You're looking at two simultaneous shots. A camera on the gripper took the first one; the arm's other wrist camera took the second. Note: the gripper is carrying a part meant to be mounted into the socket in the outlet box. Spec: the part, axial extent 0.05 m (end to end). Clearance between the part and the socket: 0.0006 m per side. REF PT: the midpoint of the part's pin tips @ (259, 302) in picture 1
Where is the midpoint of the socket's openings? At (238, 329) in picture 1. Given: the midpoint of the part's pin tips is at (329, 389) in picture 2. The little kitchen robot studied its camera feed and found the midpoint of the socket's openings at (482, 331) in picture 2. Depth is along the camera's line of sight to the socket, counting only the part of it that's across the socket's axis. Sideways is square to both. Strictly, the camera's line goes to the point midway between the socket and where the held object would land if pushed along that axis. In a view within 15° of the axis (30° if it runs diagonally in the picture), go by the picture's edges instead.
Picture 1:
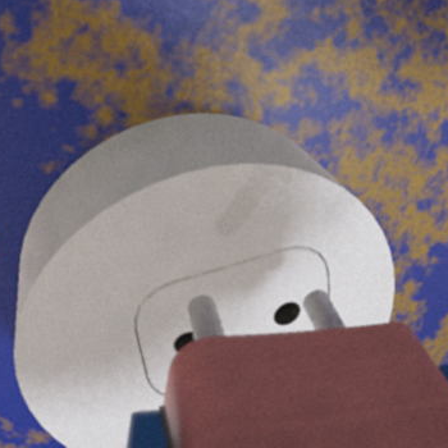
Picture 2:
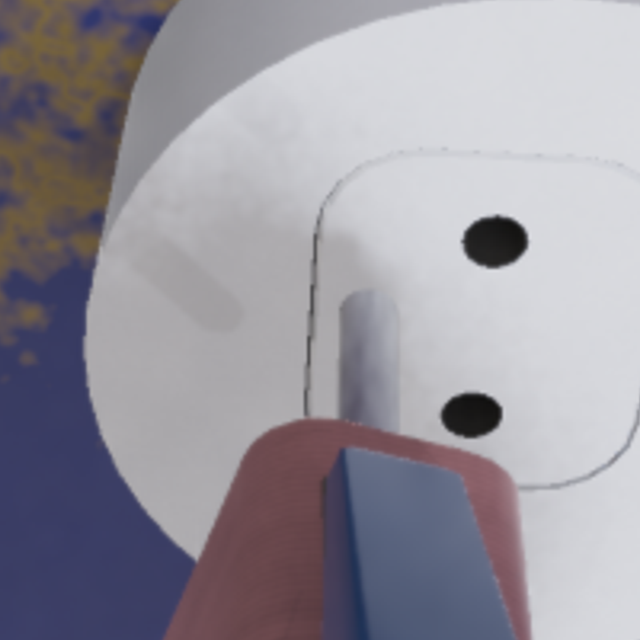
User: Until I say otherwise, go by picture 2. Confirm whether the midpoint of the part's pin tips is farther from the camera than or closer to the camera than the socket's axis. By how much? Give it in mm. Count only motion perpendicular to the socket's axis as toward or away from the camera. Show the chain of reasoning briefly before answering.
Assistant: Picture 2: tip at (329, 389), socket at (482, 331)
Picture 1: tip at (259, 302), socket at (238, 329)
Let g be the gap along the axis, d the offset away from picture 2's camera, and s the offset to the right in picture 2
s ≈ -12.6 mm
In picture 2 it looks 3.4 mm out along the axis: 0.65 g + 0.76 d + 0.05 s = 3.4
In picture 1 it looks 4.7 mm across the axis (right is positive): -0.99 d - 0.11 s = 4.7
Solving: g = 10.1 mm, d = -3.3 mm
Answer: 3.3 mm closer

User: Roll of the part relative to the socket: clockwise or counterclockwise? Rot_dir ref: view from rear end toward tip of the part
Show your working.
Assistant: Across its tip, its midline runs from (304, 383) to (354, 395)
Matched to the socket, that would run from (303, 388) to (356, 391)
So it's rolled about 15° clockwise
Answer: clockwise

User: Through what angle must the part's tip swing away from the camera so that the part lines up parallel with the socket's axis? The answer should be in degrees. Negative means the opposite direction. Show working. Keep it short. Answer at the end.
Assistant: If it were straight, the part would be seen about 42° from end-on
It's seen about 46° from end-on
Its rear end leans 46 - 42 = 4° farther from the camera, so its tip points closer to the camera
Answer: 4
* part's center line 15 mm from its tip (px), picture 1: (283, 363)
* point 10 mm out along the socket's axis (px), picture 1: (254, 363)
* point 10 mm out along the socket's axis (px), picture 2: (491, 414)
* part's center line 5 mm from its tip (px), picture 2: (328, 437)
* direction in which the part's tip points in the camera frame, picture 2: [0.04, -0.60, 0.80]
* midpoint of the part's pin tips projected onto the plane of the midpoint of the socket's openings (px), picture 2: (330, 307)
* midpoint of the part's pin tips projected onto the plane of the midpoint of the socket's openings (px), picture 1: (241, 269)

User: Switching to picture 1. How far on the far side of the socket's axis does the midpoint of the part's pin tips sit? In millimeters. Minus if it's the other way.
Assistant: -12.0

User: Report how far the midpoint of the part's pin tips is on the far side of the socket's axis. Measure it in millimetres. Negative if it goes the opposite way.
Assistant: -12.0
